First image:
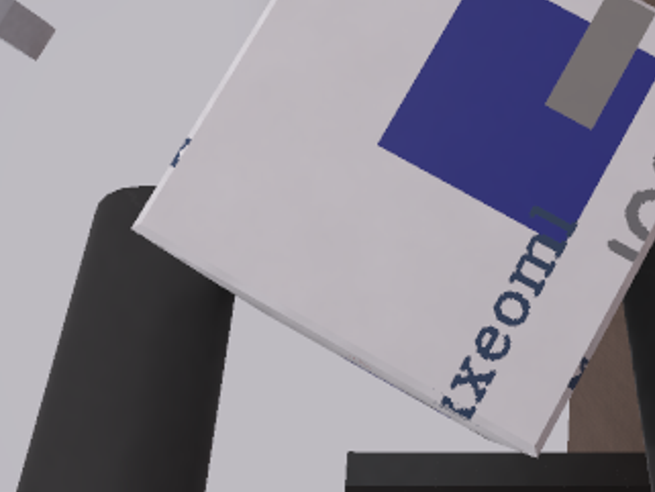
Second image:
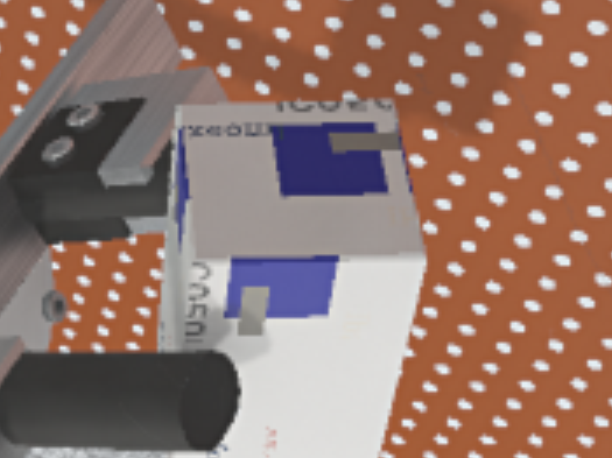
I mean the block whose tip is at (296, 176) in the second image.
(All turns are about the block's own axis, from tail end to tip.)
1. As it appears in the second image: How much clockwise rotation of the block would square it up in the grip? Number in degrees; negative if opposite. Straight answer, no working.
+29

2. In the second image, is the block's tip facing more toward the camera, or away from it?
Toward

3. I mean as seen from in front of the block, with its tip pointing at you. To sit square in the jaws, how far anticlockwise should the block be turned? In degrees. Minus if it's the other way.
-29

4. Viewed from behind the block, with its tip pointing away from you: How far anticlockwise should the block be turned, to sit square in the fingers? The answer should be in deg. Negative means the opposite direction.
+29

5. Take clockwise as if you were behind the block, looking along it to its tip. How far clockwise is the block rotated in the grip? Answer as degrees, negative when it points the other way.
+29
